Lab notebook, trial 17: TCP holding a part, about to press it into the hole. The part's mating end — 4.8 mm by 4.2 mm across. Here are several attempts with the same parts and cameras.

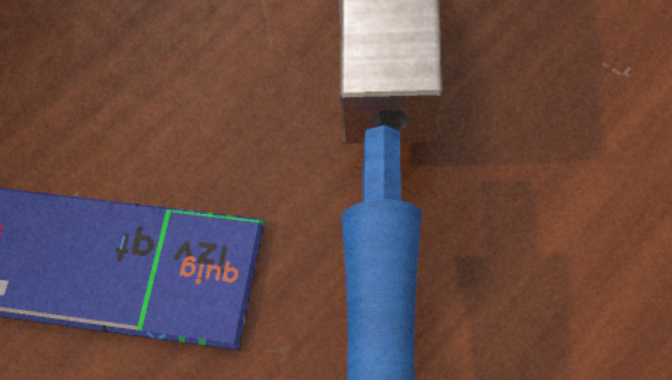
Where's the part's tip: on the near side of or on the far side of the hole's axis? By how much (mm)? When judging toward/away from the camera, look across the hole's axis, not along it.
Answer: Near side, 0.8 mm

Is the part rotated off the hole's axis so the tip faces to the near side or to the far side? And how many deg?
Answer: Far side, 0.8 deg

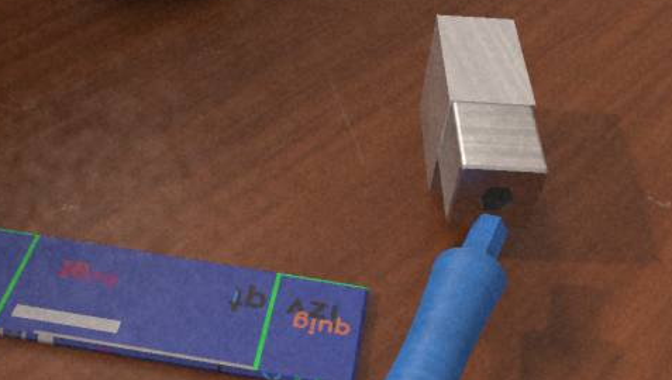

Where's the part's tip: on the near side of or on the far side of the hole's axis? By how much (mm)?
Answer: Near side, 0.5 mm

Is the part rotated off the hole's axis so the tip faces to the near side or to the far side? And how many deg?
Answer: Far side, 14.1 deg

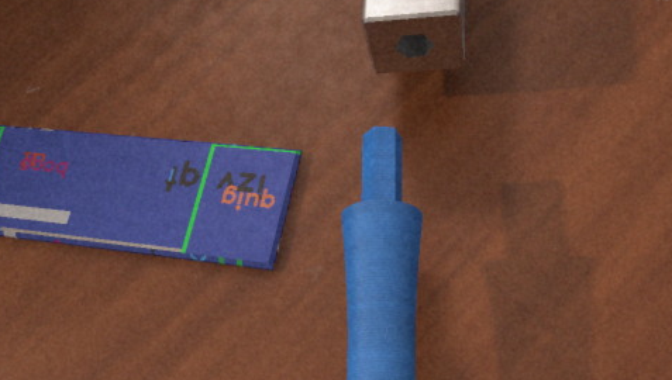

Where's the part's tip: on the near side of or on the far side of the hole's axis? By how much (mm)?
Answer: Near side, 1.2 mm

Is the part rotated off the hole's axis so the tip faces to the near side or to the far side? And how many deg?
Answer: Far side, 0.4 deg
